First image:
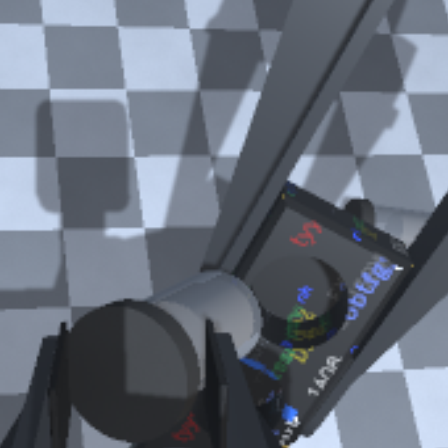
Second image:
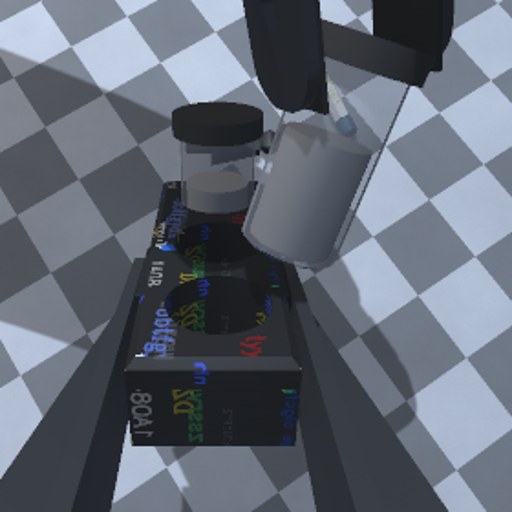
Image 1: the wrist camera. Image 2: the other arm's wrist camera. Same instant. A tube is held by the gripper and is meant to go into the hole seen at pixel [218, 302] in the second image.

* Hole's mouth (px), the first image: (297, 303)
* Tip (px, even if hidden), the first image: (217, 316)
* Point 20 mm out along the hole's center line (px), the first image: (297, 329)
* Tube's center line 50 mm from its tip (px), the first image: (125, 373)
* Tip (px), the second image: (287, 247)
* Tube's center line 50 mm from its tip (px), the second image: (366, 42)
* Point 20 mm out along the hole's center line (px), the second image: (219, 227)
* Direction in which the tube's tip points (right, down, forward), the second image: [-0.29, 0.87, 0.39]
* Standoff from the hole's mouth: 9.7 mm
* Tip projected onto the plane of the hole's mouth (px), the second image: (284, 281)
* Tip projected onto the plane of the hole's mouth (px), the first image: (220, 304)
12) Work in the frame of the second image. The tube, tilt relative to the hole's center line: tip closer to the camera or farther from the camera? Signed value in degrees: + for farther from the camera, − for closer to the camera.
-5
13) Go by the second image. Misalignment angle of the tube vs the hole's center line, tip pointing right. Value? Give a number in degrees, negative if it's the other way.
-17
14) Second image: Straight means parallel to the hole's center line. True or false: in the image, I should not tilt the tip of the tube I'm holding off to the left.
True
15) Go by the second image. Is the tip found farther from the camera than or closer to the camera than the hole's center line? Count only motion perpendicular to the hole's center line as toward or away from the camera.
Farther
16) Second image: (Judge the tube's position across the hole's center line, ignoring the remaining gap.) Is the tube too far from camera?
Yes
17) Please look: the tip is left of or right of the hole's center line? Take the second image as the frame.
Right
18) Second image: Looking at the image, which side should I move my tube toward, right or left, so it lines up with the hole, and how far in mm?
Left, 16.2 mm
